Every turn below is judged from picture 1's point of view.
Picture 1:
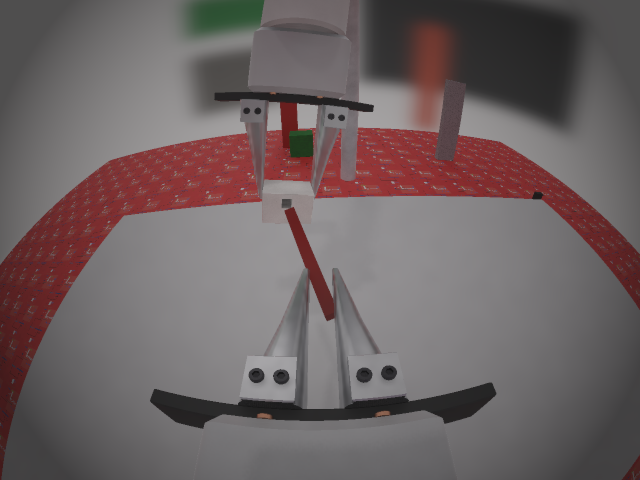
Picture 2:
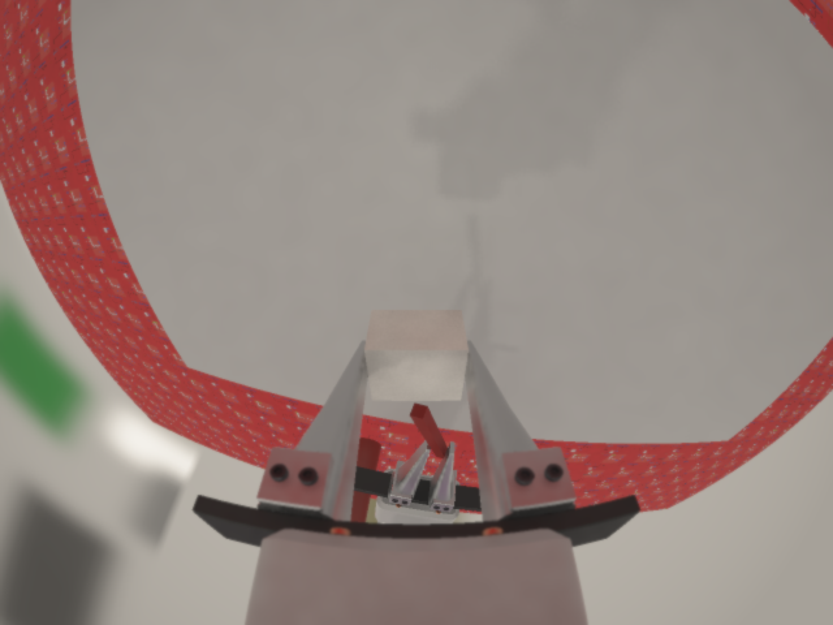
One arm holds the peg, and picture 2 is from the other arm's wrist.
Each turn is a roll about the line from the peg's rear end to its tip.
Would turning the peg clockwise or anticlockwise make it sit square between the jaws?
Clockwise

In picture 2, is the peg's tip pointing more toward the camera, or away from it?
Toward
